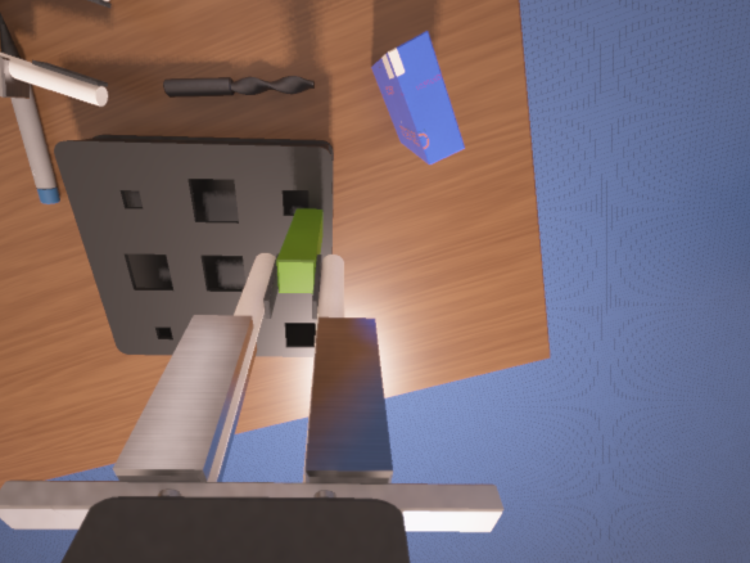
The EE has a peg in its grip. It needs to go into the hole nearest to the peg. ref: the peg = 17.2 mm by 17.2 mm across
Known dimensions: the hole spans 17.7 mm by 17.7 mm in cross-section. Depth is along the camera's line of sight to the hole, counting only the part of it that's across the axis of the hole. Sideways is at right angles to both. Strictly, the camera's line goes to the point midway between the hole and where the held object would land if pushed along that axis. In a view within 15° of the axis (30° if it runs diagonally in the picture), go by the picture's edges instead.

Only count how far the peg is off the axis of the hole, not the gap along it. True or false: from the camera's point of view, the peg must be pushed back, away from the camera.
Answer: False
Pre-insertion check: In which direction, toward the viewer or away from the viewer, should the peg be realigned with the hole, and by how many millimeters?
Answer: Toward the viewer, 5.7 mm
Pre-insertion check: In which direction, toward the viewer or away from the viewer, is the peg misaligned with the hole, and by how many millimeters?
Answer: Away from the viewer, 5.7 mm
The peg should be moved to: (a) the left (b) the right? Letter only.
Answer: a
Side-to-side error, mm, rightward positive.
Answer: 12.6 mm
